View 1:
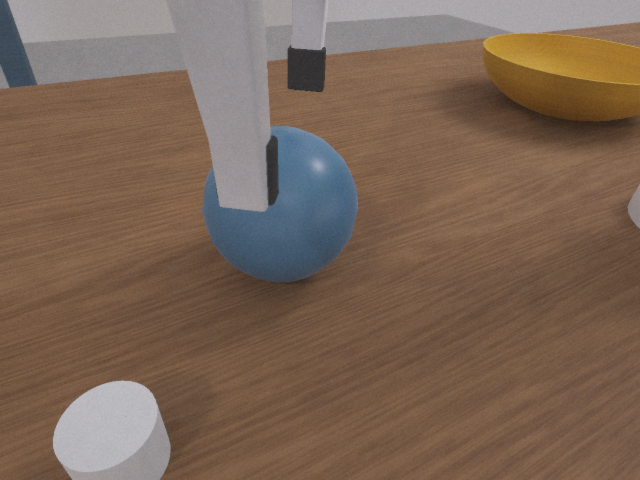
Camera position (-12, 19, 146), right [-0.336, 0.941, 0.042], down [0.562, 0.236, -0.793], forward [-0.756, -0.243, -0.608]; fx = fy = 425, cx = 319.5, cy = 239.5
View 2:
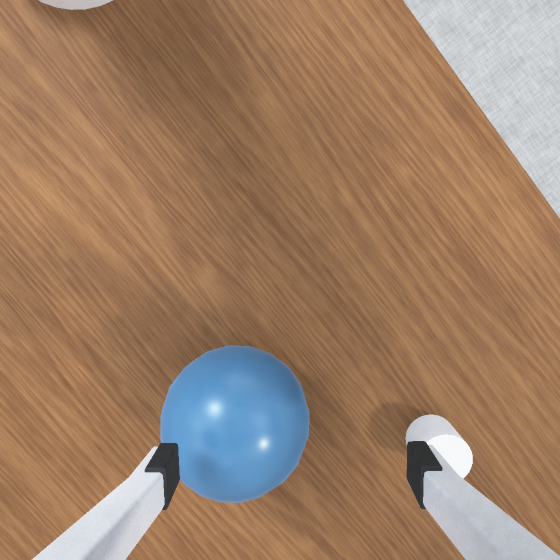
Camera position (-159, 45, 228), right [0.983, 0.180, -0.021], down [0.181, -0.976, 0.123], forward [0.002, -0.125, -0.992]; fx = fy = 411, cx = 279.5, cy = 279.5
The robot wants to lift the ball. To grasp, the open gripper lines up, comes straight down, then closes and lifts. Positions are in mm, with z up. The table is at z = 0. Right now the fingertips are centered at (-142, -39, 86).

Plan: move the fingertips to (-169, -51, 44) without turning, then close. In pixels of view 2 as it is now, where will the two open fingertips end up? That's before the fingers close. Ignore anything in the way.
(143, 426) and (321, 424)

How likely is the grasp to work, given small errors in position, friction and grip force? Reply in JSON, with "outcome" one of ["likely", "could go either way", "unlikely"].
{"outcome": "likely"}

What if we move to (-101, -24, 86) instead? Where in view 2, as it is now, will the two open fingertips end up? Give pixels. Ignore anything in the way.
(296, 445) and (528, 444)

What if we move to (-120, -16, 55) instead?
(255, 385) and (448, 383)

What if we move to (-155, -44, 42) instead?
(176, 415) and (352, 414)

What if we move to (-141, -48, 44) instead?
(201, 430) and (379, 429)

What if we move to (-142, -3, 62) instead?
(206, 351) and (409, 349)
